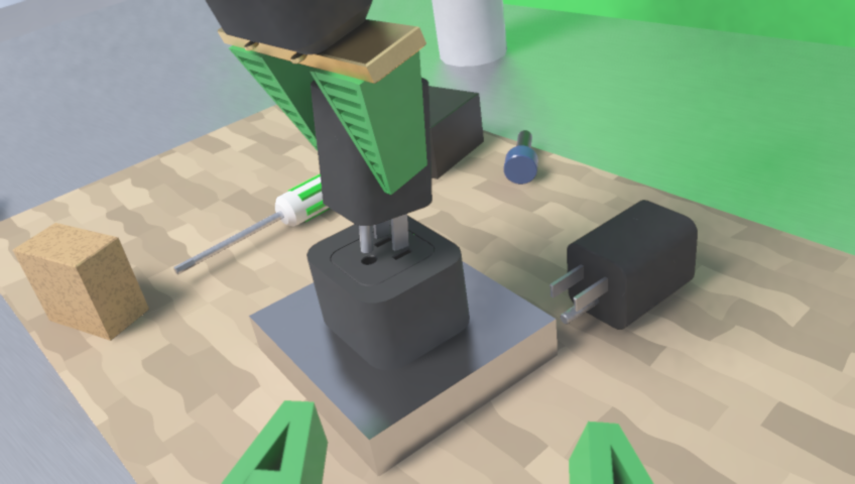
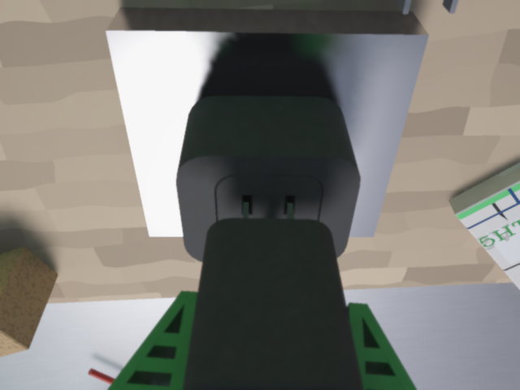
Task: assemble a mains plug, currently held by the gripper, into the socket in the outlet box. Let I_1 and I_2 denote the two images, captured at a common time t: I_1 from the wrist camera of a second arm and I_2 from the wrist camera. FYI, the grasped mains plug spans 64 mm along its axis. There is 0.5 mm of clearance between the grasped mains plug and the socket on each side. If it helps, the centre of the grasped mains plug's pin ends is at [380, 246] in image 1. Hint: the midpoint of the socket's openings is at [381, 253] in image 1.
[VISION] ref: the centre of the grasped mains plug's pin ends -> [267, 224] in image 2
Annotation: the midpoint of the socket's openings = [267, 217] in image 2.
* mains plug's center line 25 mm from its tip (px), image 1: [376, 186]
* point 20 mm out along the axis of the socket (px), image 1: [373, 209]
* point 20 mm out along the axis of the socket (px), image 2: [269, 269]
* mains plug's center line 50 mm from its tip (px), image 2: [270, 371]
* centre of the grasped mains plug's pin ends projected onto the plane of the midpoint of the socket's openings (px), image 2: [267, 217]
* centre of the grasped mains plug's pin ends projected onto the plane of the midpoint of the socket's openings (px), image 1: [381, 253]

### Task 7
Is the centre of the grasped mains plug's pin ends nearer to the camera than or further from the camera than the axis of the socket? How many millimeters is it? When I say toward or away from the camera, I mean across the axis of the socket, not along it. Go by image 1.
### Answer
further, 0.3 mm

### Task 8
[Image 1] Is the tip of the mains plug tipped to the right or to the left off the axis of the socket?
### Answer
left

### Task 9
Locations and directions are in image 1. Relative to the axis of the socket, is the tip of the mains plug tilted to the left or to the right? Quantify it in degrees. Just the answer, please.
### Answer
left, 7 degrees

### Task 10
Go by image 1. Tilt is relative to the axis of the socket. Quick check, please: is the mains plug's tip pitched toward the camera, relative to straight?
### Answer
Yes
